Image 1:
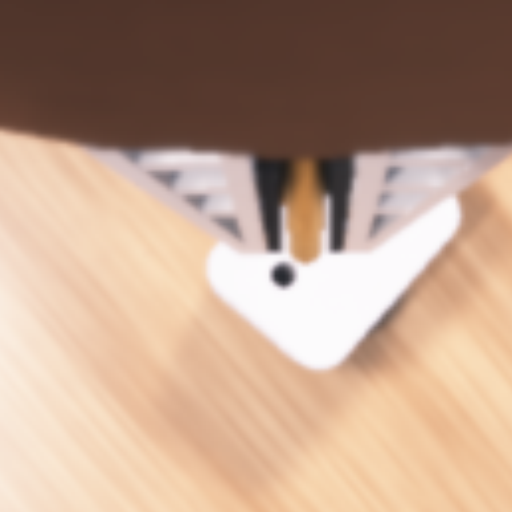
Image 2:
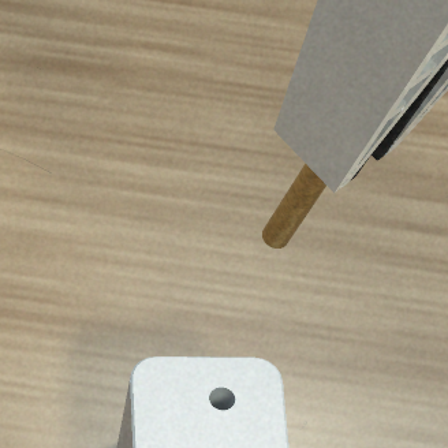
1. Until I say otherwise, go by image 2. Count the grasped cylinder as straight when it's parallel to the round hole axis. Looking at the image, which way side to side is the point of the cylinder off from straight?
Left
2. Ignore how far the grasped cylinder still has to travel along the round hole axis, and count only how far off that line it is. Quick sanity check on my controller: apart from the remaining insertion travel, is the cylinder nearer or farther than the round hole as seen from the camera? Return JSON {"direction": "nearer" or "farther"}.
{"direction": "nearer"}
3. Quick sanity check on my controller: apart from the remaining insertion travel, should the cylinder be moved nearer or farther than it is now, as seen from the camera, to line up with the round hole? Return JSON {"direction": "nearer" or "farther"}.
{"direction": "farther"}
